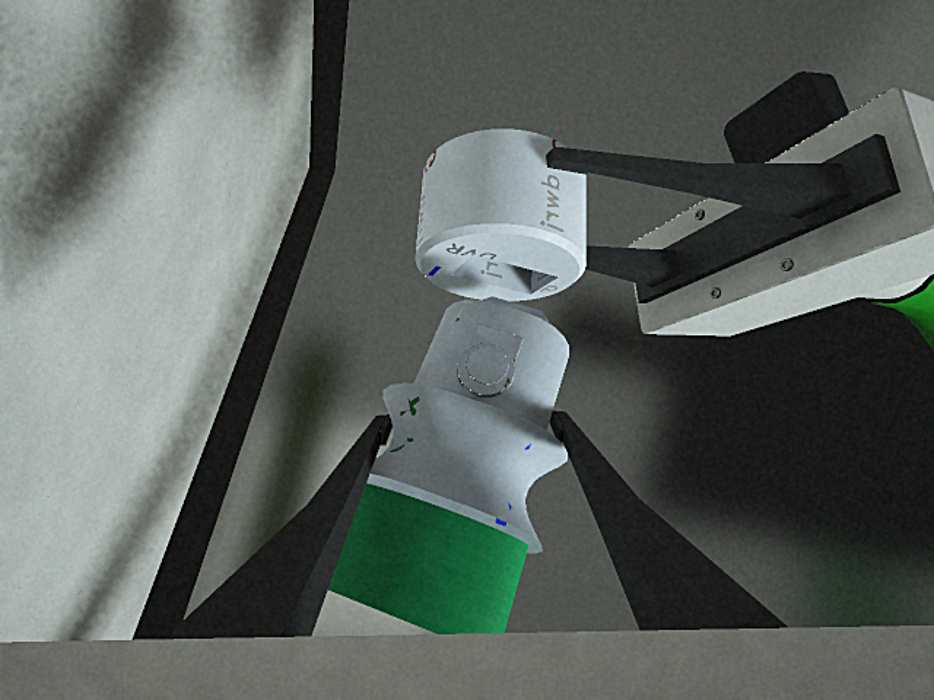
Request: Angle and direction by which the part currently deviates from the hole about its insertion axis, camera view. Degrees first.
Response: 27° counterclockwise
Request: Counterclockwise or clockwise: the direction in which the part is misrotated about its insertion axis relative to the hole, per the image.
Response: counterclockwise
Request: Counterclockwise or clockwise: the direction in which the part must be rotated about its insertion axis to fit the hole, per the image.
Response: clockwise
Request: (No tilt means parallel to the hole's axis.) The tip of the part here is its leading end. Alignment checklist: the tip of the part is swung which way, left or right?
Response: right
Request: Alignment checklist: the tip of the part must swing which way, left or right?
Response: left
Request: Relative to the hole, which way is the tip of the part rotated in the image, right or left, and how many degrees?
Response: Right, 15 degrees
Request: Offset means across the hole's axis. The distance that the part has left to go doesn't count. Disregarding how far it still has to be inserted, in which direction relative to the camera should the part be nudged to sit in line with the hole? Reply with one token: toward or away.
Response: toward
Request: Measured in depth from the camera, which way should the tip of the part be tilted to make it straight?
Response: Toward the camera
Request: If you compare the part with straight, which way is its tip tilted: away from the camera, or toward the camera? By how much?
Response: Away from the camera, 13 degrees
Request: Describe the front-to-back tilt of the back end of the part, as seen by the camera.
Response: Leaning toward the camera
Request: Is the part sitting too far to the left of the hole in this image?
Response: No
